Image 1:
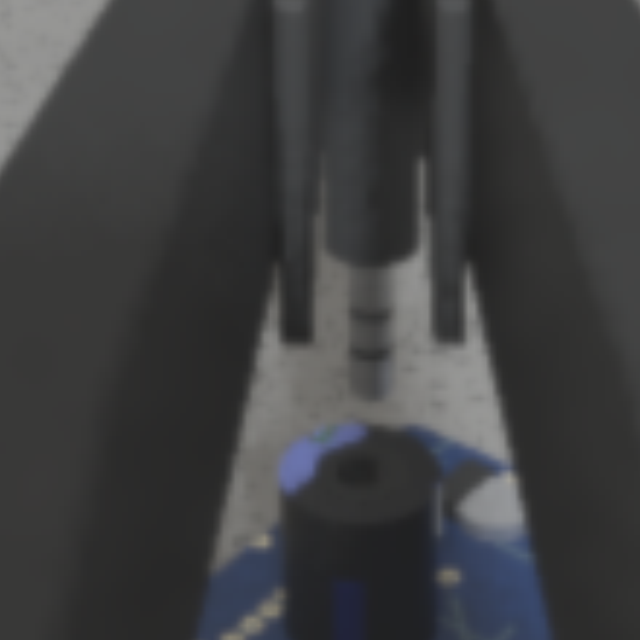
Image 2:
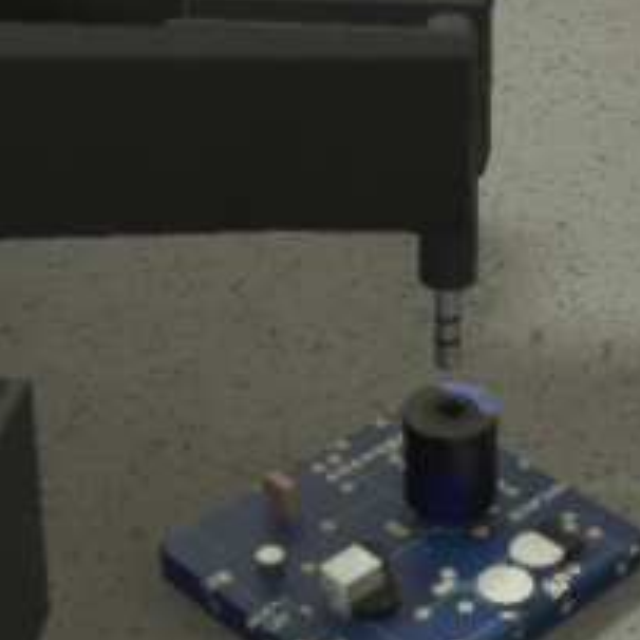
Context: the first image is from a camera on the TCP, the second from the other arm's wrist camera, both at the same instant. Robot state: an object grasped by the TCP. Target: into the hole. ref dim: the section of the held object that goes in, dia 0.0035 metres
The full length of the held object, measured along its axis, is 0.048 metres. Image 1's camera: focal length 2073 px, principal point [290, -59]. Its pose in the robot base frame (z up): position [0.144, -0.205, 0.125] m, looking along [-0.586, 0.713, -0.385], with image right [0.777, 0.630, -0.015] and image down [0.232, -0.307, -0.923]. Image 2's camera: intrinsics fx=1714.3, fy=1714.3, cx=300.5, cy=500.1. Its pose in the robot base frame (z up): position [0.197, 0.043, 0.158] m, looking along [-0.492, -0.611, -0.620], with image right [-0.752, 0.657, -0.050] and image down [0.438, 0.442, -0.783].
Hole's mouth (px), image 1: [360, 471]
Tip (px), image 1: [371, 393]
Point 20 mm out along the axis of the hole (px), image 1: [360, 259]
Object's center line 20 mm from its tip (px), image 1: [371, 173]
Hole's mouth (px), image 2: [450, 409]
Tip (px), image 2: [447, 366]
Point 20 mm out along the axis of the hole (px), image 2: [451, 284]
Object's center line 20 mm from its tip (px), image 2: [447, 235]
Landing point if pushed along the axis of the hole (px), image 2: [447, 413]
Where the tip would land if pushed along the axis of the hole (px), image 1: [371, 474]
